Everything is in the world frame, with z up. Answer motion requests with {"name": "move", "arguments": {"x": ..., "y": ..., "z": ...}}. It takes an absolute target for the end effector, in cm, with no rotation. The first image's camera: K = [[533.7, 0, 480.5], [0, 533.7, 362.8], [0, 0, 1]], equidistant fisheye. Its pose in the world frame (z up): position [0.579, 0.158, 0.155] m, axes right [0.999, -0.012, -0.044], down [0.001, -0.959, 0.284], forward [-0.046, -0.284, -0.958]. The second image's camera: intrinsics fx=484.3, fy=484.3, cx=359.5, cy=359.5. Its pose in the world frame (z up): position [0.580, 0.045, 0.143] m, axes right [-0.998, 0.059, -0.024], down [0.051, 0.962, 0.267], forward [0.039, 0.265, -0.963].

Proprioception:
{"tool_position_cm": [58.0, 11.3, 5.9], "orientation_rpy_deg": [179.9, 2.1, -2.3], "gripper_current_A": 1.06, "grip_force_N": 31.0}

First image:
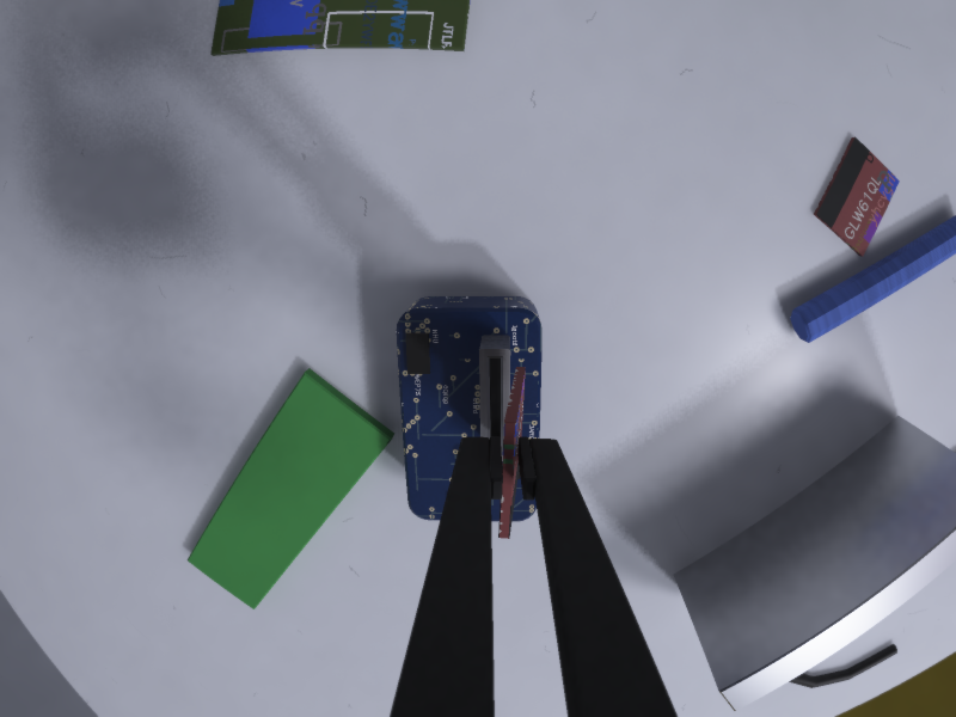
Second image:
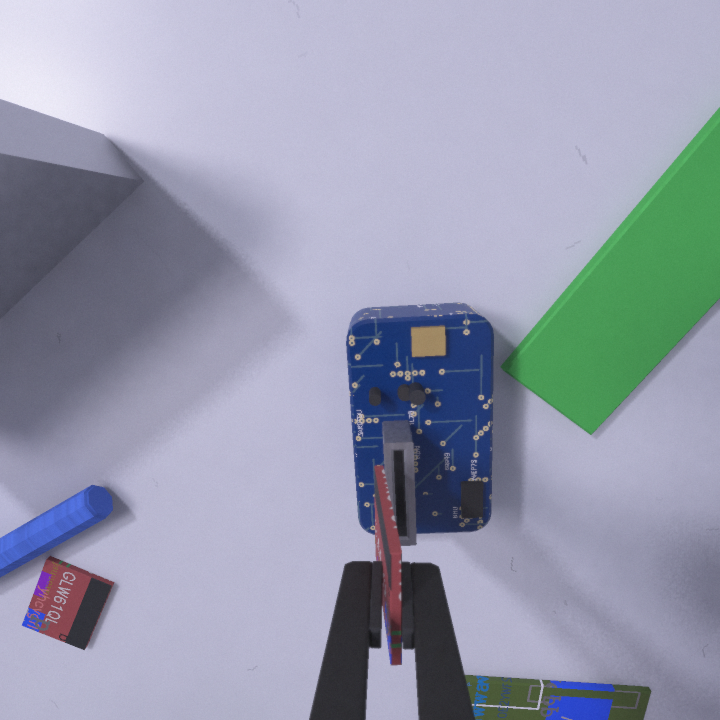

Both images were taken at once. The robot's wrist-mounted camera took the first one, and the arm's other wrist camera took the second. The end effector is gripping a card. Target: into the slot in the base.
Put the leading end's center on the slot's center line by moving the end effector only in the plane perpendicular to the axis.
{"name": "move", "arguments": {"x": 57.5, "y": 11.3, "z": 5.9}}
